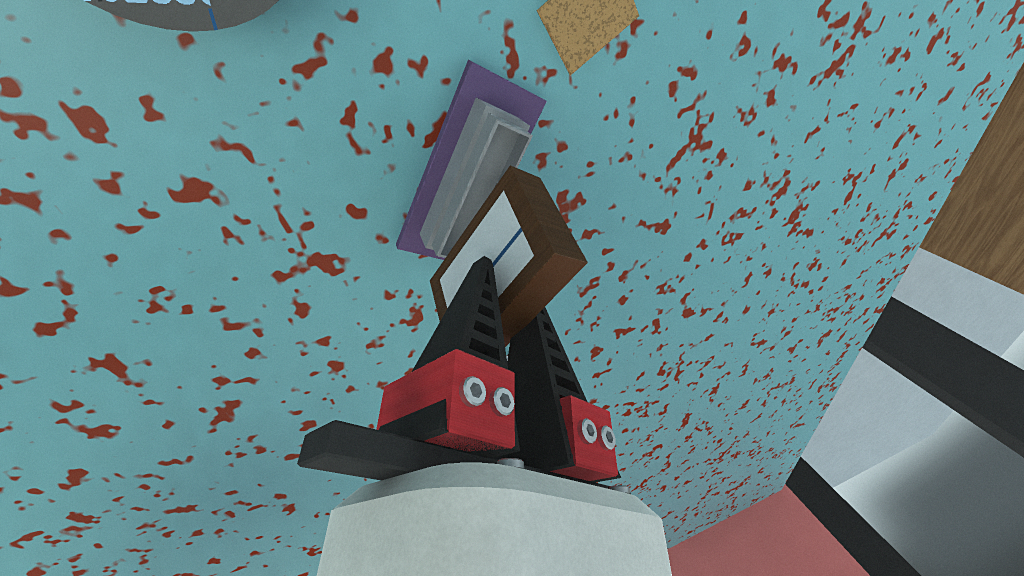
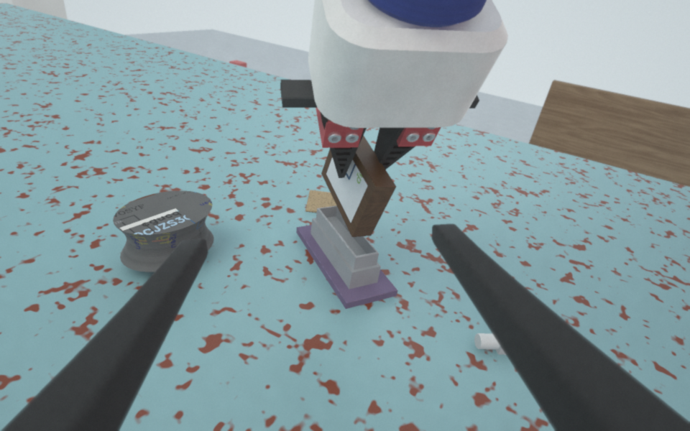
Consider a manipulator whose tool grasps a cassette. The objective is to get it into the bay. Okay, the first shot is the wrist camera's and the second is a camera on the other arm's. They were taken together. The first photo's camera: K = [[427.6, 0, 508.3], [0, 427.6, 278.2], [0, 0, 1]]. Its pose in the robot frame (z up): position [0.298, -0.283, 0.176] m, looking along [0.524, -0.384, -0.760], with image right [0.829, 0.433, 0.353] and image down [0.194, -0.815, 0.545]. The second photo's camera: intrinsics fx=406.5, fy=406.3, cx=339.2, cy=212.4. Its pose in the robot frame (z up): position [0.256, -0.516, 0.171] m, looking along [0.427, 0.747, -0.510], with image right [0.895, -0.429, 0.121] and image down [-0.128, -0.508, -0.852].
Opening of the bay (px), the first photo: [482, 198]
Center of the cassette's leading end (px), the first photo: [480, 232]
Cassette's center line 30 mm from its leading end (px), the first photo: [506, 299]
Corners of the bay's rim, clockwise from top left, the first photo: [498, 123], [529, 137], [469, 261], [440, 254]
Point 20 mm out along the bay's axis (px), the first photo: [500, 221]
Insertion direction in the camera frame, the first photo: [-0.35, -0.55, 0.76]
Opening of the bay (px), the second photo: [345, 228]
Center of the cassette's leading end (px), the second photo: [344, 203]
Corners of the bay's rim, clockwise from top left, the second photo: [319, 208], [337, 206], [376, 251], [356, 255]
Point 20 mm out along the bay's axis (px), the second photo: [350, 202]
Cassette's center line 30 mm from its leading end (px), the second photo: [360, 164]
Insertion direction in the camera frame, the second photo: [-0.12, 0.85, 0.51]
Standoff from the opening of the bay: 23.2 mm
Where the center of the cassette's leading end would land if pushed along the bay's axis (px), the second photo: [340, 234]
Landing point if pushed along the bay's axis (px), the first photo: [462, 205]
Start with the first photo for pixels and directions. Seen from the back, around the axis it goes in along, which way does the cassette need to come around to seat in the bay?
Counterclockwise
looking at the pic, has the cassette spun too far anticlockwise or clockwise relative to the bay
clockwise
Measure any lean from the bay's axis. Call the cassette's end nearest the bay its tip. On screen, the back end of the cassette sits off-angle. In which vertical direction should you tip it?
Up
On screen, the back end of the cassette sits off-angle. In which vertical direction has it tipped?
Down
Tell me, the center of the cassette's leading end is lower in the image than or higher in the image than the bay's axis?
Lower
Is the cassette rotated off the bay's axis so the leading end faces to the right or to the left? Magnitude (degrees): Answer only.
Right, 3°
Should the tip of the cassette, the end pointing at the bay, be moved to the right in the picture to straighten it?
No
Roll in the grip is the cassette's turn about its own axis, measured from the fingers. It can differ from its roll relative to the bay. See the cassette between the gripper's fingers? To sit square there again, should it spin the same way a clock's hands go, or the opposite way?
It should spin the same way as a clock's hands, by 10°.
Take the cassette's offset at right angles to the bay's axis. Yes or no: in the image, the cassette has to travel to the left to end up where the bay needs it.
No
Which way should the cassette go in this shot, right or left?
It should go right.
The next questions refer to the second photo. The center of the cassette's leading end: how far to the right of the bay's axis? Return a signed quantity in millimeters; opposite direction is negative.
-3.2
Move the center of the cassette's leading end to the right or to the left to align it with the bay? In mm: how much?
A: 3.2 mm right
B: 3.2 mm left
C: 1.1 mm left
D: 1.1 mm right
A
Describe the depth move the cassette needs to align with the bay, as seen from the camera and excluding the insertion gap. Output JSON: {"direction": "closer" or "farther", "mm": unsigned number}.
{"direction": "farther", "mm": 7.8}
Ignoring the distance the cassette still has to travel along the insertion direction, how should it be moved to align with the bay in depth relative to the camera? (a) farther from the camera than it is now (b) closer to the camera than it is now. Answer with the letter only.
a
